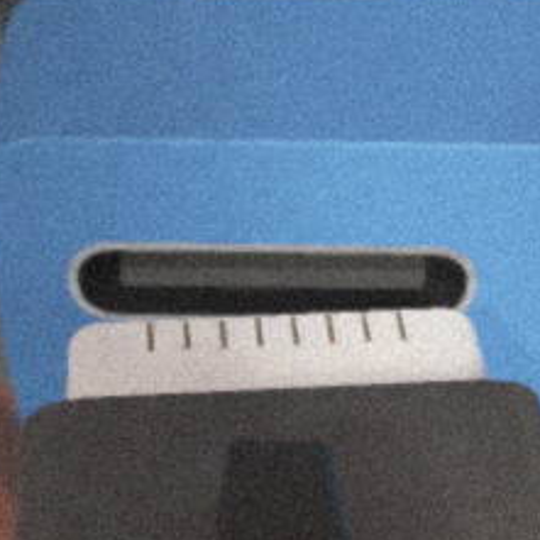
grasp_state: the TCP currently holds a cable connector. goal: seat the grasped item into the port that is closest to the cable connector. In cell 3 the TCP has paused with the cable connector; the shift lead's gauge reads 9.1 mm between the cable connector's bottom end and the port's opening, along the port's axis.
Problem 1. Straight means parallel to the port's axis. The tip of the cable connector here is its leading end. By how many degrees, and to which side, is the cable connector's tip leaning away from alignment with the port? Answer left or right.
4.8 degrees, left
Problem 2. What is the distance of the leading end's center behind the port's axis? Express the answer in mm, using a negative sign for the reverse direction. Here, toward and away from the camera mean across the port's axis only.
-2
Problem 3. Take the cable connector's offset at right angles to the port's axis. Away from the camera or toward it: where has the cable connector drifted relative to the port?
Toward it
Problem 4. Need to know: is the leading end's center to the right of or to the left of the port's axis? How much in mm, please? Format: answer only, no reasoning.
0 mm
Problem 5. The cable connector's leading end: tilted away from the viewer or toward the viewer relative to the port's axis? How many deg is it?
away, 5.1 deg
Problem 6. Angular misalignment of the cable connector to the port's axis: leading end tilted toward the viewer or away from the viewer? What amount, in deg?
away, 5.1 deg
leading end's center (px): [273, 346]
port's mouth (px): [273, 284]
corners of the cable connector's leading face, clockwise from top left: [66, 322], [476, 305], [465, 369], [74, 387]
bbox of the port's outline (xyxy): [74, 248, 472, 318]
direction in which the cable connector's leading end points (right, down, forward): [-0.11, -0.72, 0.68]
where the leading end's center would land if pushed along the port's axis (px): [273, 271]
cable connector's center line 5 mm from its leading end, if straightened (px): [274, 391]
